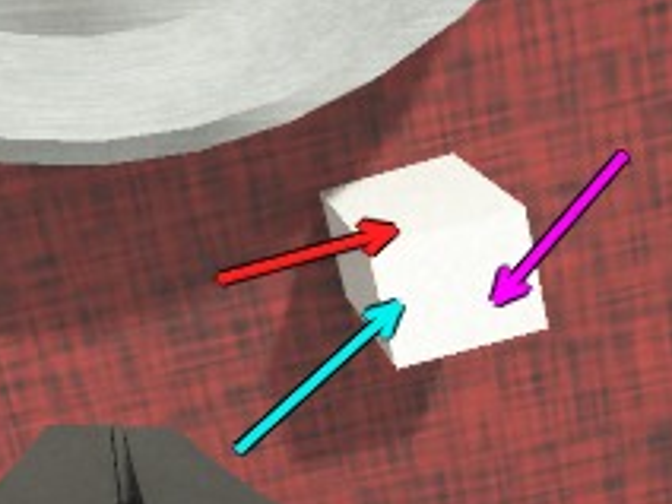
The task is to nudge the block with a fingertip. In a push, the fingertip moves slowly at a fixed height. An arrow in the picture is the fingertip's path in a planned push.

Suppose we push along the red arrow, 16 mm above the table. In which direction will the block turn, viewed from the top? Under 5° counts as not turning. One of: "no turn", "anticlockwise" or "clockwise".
clockwise
